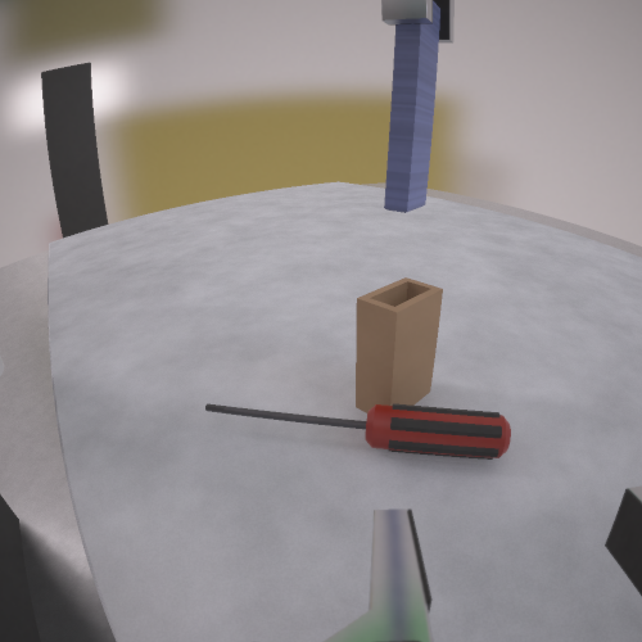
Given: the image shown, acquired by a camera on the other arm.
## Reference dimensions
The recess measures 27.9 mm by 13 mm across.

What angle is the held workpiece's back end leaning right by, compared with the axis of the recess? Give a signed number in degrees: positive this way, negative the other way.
2.5
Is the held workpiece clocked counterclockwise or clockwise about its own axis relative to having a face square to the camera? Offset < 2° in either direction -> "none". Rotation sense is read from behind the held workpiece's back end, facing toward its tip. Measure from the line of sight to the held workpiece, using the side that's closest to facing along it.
Clockwise
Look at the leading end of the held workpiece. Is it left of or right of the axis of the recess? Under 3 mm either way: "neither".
neither
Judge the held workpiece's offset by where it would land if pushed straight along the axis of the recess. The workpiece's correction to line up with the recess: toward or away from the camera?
Toward
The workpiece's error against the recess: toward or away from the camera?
Away
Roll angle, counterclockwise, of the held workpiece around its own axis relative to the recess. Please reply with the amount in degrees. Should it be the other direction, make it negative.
15.2
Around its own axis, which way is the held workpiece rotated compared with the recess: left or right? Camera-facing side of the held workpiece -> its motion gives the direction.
Right
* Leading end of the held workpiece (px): (405, 207)
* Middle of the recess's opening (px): (401, 293)
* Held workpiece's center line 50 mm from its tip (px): (415, 88)
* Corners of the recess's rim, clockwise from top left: (369, 298), (407, 281), (431, 288), (394, 306)
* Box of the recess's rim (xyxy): [369, 281, 431, 306]
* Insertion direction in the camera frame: [0.00, 0.83, 0.56]
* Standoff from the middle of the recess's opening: 36.7 mm
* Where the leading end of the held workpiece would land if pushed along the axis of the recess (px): (401, 289)
